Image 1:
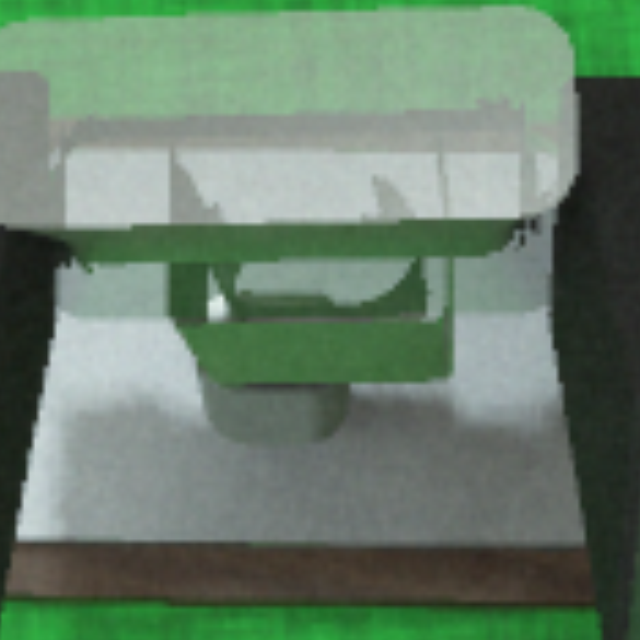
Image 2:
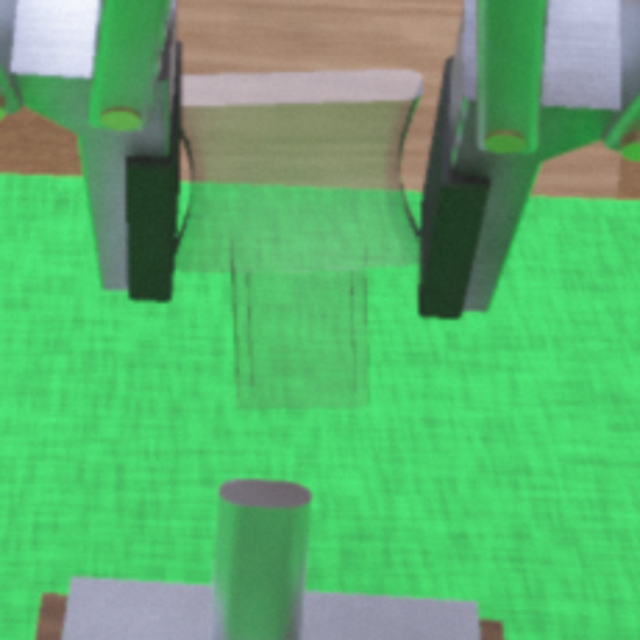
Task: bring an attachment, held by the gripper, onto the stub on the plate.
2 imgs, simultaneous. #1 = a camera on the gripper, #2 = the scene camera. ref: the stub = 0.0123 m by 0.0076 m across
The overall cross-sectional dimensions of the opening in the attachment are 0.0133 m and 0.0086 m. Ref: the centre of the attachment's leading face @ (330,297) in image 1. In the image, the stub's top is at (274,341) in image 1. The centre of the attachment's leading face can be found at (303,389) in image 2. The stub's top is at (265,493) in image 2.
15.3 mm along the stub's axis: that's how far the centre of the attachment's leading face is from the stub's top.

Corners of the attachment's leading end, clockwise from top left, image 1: (209,214), (452,209), (454,381), (207,385)
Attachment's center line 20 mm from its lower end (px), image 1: (303,221)
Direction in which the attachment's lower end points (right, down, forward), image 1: [0.11, 0.27, 0.96]
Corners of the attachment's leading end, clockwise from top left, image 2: (238,371), (367,367), (369,407), (236,411)
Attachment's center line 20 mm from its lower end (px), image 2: (298,244)
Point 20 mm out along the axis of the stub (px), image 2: (274,354)
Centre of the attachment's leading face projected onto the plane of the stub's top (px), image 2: (295,494)
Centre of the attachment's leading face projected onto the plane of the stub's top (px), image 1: (327,339)
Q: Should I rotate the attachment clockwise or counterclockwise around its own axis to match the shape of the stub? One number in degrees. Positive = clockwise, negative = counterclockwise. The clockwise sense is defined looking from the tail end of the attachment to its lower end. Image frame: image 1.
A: 0.4
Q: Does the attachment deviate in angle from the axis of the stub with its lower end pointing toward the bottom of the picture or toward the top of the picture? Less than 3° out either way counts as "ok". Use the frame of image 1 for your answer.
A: ok
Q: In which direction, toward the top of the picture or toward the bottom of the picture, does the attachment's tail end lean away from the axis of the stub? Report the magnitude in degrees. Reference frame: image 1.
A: 1.4° up
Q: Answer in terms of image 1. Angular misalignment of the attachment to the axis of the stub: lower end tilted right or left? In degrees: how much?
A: 5.5° right
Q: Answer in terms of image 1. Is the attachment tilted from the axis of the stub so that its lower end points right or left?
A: Right
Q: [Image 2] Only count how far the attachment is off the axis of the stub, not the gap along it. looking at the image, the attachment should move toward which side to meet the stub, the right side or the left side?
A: the left side
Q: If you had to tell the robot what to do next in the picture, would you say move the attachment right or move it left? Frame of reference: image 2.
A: I'd say move it left.
